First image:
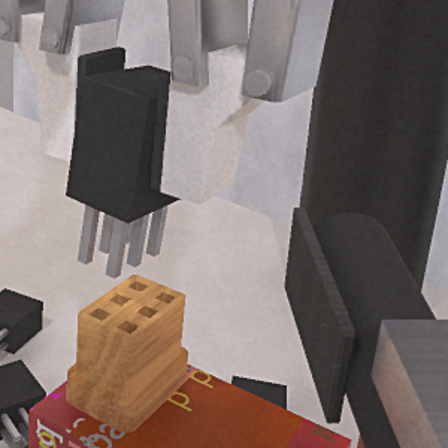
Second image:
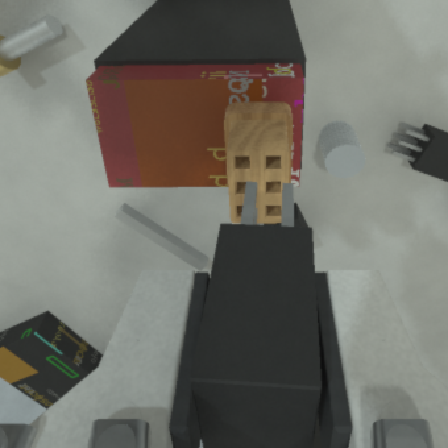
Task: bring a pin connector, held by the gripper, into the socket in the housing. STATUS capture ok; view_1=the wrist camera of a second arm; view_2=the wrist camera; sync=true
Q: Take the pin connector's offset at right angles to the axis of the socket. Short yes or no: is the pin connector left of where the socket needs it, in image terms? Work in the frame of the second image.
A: No

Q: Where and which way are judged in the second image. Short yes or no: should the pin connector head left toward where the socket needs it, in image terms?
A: Yes

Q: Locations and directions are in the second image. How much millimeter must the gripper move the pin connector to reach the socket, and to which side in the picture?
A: 2.7 mm to the left

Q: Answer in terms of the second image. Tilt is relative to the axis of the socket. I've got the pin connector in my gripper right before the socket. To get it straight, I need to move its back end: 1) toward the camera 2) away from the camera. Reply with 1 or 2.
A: 1

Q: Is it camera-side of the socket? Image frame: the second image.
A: Yes.

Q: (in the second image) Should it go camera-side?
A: No.

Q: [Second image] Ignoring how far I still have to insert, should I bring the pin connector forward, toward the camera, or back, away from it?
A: I should bring it back.

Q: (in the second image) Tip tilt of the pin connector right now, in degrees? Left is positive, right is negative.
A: -4°

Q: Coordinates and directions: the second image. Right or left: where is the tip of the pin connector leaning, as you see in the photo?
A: right
